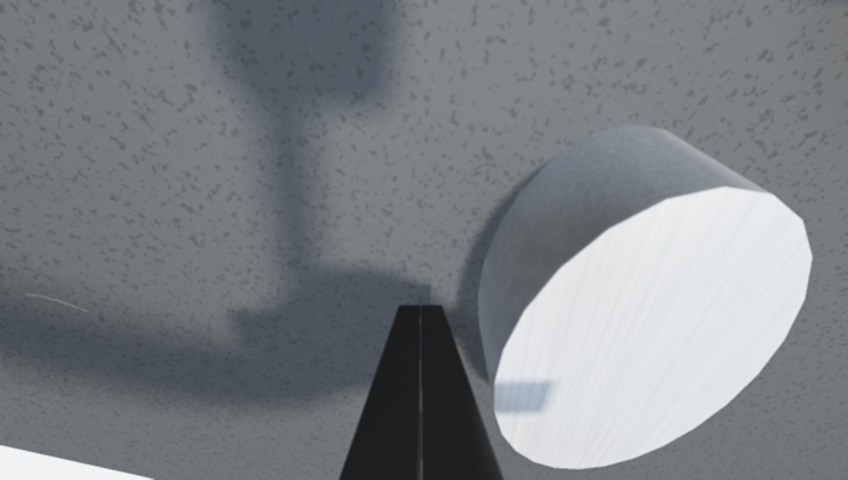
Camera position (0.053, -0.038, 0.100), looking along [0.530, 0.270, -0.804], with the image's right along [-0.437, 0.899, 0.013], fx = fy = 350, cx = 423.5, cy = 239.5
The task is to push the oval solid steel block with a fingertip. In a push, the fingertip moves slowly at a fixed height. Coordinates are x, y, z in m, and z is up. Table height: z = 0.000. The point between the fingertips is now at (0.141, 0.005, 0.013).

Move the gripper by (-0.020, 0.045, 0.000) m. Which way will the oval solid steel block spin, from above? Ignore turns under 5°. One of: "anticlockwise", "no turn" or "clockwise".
no turn

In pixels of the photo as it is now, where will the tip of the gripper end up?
(552, 315)

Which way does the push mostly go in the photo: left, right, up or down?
right

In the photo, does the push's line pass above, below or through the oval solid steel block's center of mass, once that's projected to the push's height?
Through it
